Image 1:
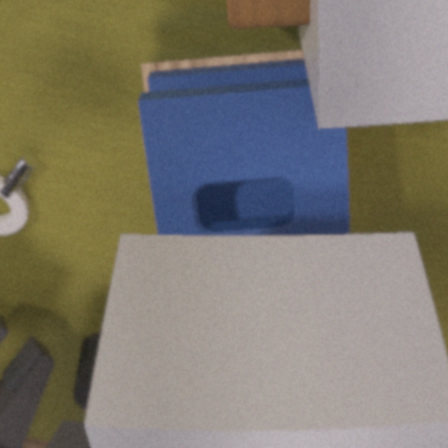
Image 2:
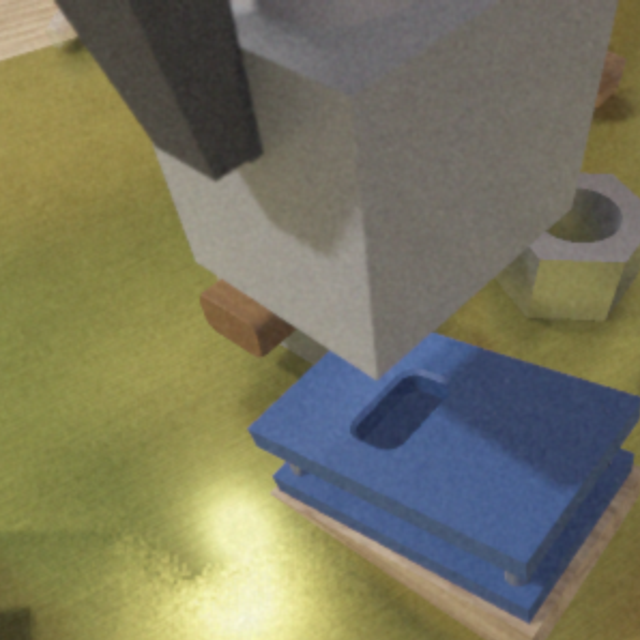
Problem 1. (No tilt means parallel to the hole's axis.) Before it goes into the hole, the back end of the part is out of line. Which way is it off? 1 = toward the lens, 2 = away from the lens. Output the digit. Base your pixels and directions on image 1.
2
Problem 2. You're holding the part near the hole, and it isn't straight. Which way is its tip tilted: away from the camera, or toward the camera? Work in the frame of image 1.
toward
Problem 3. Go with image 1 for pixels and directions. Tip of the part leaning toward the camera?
Yes
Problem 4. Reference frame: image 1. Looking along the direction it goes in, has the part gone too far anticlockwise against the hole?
No
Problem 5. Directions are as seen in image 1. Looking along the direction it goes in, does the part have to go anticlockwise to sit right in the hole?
Yes
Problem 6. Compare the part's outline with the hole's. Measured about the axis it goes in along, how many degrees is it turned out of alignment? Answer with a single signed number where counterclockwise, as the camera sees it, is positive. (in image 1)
-5 degrees
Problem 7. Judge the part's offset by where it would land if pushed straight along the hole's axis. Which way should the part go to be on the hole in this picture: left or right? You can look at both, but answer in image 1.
left
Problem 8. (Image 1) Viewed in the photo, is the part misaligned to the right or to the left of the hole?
Right
